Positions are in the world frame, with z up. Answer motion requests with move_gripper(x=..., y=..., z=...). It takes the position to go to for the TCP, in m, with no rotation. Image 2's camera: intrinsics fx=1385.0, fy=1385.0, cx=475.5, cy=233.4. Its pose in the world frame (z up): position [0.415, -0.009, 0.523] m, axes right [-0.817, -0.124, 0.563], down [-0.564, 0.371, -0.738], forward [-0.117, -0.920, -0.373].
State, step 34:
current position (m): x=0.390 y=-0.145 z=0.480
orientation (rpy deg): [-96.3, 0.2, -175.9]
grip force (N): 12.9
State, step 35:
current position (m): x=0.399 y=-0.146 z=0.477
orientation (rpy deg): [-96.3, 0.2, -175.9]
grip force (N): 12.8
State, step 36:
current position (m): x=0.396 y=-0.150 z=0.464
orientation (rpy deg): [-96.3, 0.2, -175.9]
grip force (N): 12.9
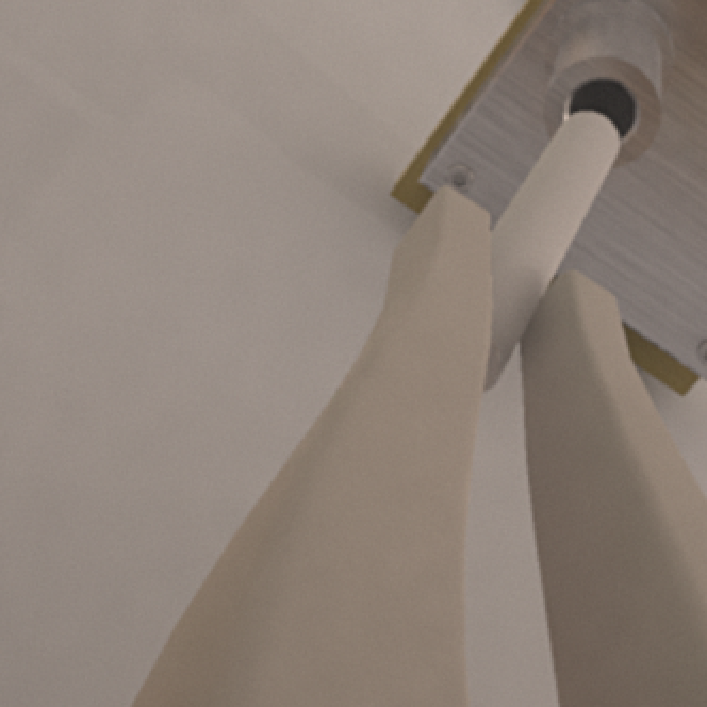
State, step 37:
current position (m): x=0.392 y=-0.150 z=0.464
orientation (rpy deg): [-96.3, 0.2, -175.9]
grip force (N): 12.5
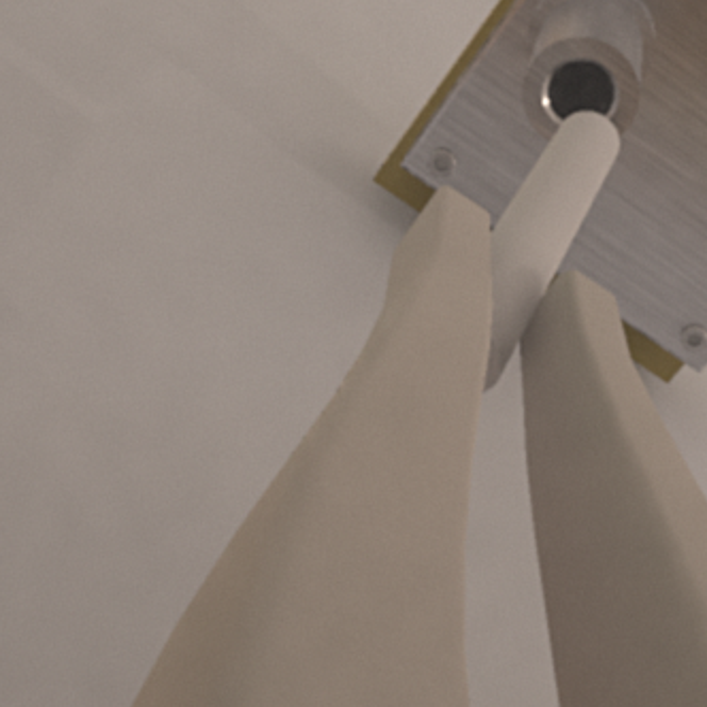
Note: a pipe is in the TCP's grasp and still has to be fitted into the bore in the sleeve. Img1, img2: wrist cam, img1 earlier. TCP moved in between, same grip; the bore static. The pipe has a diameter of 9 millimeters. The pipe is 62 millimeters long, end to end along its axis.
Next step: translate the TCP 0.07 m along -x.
move_gripper(x=0.322, y=-0.150, z=0.464)
